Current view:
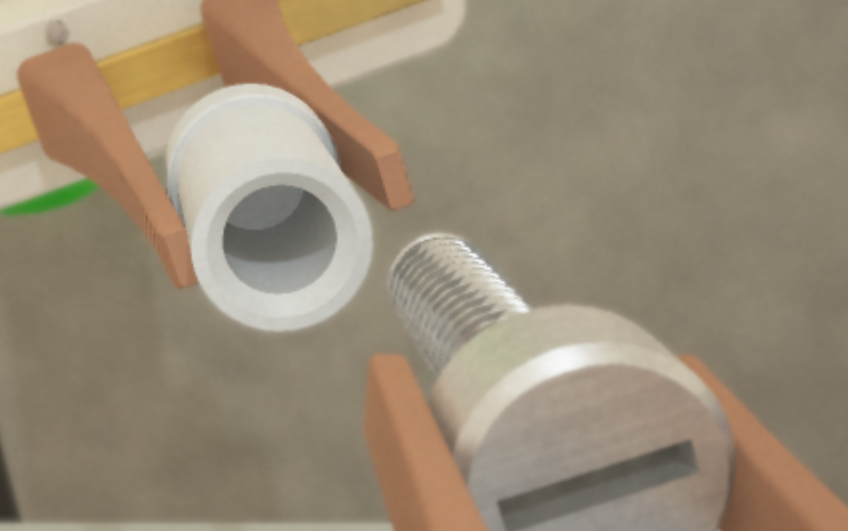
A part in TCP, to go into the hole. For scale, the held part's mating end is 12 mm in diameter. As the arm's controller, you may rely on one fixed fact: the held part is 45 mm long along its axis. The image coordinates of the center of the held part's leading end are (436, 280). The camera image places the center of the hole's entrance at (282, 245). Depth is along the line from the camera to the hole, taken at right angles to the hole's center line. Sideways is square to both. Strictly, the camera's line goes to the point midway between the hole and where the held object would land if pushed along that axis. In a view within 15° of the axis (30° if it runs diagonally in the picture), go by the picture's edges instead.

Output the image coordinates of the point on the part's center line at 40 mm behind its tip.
(573, 455)
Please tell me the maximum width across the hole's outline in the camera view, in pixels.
116 px
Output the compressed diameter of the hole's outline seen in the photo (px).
109 px
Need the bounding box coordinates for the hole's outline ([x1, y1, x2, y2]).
[224, 190, 339, 300]
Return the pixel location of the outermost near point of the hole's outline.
(253, 197)
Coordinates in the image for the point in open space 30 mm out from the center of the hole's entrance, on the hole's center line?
(329, 358)
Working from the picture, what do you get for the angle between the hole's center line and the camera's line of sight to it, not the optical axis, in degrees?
21°
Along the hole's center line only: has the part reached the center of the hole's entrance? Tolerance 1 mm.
yes
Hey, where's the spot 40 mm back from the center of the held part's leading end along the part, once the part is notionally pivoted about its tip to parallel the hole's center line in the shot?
(565, 457)
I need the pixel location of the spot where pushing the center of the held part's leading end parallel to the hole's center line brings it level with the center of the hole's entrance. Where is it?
(435, 279)
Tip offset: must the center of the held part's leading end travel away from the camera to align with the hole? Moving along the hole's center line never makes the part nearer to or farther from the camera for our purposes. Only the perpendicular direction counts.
no
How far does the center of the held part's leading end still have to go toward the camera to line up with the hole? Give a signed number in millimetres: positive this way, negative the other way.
12
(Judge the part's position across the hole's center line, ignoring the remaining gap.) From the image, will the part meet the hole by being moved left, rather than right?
Yes
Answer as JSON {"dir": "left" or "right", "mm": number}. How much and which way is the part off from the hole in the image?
{"dir": "right", "mm": 13}
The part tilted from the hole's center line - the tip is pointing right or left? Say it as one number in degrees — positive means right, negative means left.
-1
